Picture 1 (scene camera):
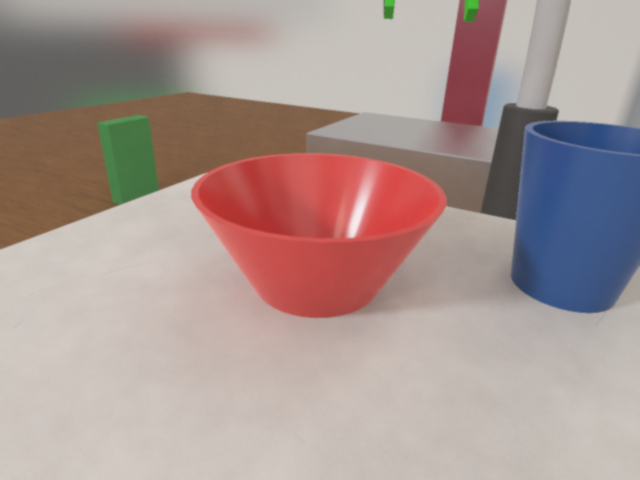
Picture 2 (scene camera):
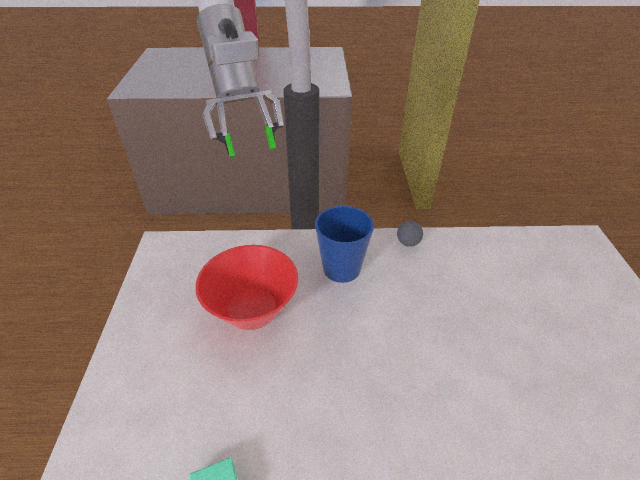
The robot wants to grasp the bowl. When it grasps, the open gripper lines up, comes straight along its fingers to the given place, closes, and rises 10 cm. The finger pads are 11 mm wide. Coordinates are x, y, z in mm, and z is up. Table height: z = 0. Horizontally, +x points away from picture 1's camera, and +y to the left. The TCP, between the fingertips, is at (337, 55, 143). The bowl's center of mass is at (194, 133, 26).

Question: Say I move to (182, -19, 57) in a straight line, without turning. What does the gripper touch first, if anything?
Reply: The cup
